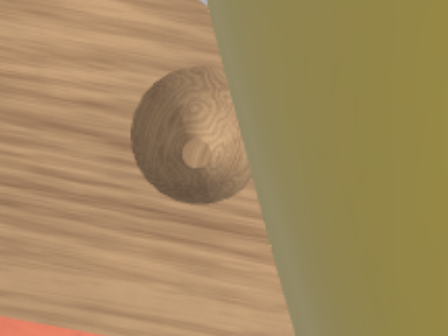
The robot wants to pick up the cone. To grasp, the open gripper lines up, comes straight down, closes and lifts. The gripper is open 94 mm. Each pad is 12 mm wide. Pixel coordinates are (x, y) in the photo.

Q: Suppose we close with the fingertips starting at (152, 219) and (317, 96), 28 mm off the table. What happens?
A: It slips out as the fingers close.
